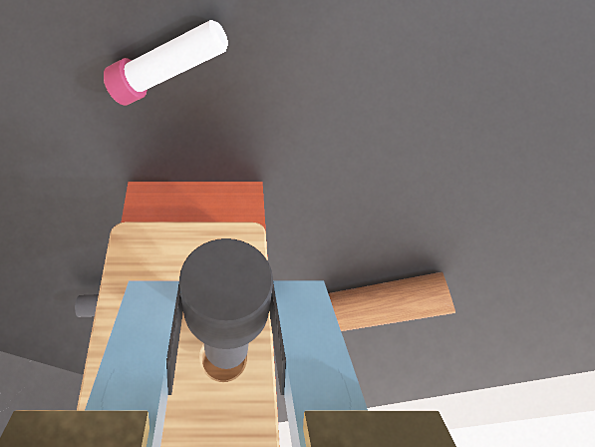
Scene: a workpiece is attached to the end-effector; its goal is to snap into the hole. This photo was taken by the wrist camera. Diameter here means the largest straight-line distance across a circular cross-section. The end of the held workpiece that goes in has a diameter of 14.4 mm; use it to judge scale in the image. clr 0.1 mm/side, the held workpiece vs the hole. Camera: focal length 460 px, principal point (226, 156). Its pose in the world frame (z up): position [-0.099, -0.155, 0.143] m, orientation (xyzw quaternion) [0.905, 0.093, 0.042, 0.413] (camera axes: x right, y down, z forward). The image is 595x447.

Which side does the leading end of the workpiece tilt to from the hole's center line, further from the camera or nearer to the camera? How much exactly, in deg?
Nearer, 3.0°
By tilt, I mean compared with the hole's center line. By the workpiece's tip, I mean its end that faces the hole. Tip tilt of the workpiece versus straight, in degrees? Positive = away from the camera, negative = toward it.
-3.0°
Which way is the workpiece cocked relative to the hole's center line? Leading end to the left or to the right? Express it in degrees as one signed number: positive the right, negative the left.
-0.1
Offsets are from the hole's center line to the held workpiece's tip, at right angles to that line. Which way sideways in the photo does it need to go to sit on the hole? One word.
left
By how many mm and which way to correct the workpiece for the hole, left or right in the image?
1.0 mm left
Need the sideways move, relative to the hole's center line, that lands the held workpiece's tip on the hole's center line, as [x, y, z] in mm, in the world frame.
[-0.9, -0.2, 0.8]
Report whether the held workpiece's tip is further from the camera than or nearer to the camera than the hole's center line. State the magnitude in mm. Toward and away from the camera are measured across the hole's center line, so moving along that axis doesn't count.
Further, 0.8 mm
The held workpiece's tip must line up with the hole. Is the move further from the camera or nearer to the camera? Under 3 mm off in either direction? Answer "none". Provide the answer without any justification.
none
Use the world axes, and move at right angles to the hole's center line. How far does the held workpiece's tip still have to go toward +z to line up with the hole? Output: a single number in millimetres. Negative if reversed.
0.8
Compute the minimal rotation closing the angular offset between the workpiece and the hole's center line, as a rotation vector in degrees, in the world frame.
[3, 1, 0]
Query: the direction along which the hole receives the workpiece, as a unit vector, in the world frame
[0.20, -0.98, 0.00]
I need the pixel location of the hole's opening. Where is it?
(223, 356)
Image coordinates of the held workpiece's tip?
(226, 346)
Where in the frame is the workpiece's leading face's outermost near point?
(226, 368)
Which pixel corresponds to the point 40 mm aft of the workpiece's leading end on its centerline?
(226, 285)
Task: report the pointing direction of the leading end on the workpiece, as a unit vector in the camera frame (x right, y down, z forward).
[0.00, 0.69, 0.72]
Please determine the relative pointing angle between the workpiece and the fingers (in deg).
63.3°
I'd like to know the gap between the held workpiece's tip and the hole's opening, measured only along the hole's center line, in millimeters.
8.0 mm
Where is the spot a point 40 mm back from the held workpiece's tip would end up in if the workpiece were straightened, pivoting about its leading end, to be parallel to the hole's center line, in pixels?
(226, 292)
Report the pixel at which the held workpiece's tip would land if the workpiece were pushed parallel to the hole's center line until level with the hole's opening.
(226, 354)
